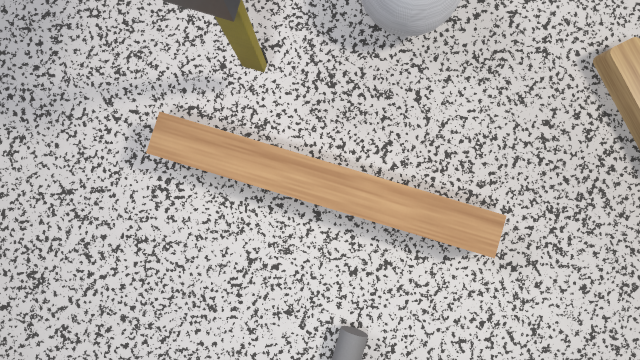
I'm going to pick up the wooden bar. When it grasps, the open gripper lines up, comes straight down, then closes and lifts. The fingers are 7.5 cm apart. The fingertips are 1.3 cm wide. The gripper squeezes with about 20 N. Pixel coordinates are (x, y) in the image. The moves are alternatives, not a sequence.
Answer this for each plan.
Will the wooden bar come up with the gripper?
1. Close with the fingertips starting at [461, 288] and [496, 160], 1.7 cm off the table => Yes
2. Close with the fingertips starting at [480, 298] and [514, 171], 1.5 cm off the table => Yes
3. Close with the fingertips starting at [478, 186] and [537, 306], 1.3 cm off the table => No
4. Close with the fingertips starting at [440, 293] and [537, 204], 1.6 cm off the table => No
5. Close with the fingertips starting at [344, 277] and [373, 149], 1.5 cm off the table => Yes
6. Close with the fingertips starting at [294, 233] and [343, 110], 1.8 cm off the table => Yes
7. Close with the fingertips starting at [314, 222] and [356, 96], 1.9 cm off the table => Yes
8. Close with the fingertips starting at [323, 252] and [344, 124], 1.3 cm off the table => Yes
